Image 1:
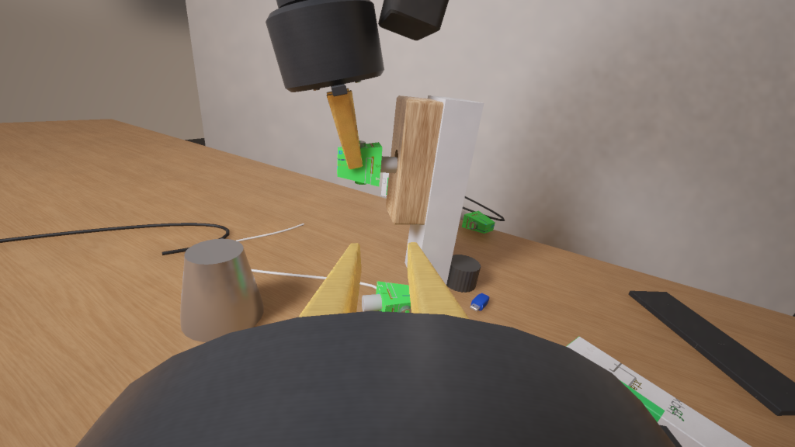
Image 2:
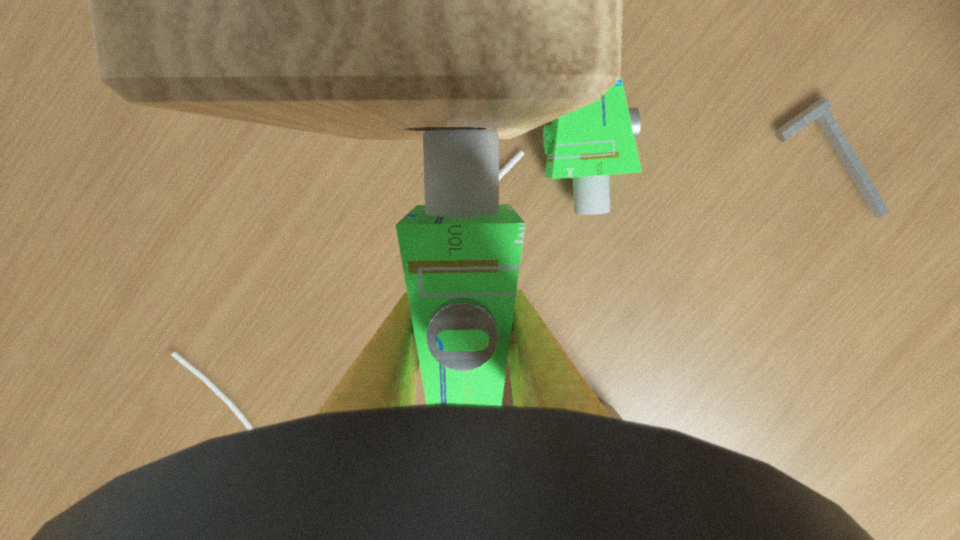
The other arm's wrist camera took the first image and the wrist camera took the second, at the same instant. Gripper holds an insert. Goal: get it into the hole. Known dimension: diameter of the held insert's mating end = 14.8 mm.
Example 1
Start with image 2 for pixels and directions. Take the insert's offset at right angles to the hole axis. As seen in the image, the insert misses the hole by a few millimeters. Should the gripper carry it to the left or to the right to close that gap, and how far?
To the left, 3.0 mm
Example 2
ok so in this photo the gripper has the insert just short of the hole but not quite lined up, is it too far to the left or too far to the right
too far to the right
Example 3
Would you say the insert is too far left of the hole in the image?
No
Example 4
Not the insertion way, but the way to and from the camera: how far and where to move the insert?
6.2 mm closer to the camera
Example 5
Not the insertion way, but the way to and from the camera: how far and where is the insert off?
6.2 mm too far from the camera
